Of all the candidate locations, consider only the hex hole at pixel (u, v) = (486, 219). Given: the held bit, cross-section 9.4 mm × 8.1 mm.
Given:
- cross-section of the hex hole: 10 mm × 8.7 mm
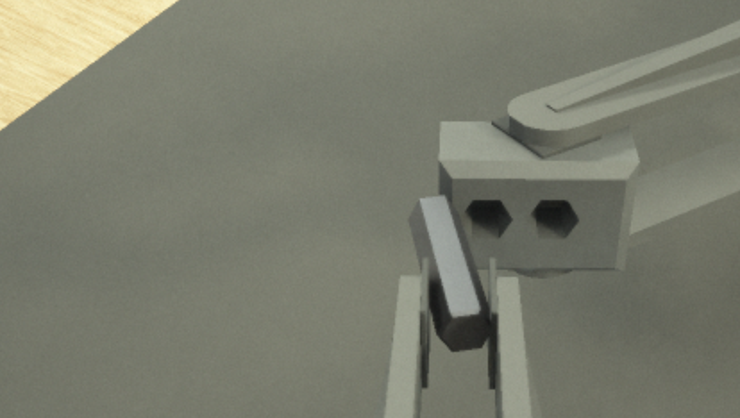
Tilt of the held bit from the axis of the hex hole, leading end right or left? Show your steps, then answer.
Leading end at (432,214)
30 mm back along its center line: (461,313)
If it were straight, that would be at (428,316)
The difference has a component of 33.0 px right
At about 6.27 px/mm, that's 33.0 / 6.27 = 5.3 mm
Its back end leans asin(5.3 / 30) = 10° that way, so its leading end points left
Answer: Left
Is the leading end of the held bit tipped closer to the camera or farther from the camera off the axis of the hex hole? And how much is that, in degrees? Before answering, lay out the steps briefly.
If it were straight, the held bit would be seen about 33° from end-on
It's seen about 33° from end-on
Its back end leans 33 - 33 = 0°
Answer: 0 deg
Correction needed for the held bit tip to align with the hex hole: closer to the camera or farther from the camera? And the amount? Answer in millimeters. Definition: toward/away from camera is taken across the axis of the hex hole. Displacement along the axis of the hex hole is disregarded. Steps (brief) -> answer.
Leading end at (432,214), hex hole at (486,219)
Gap along the axis ≈ 0.9 mm
Pushed straight in, it lands at (433,211)
Its miss has a component of 7.6 px closer to the camera
Scale that way ≈ 4.53 px/mm
Offset = 7.6 / 4.53 = 1.7 mm
Answer: 1.7 mm farther
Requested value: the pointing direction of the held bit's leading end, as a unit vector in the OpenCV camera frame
[-0.18, -0.60, 0.78]
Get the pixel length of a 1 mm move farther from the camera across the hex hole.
4.5
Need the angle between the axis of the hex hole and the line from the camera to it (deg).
33
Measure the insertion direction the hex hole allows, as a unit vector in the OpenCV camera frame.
[-0.01, -0.62, 0.78]
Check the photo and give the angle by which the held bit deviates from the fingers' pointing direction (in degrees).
10
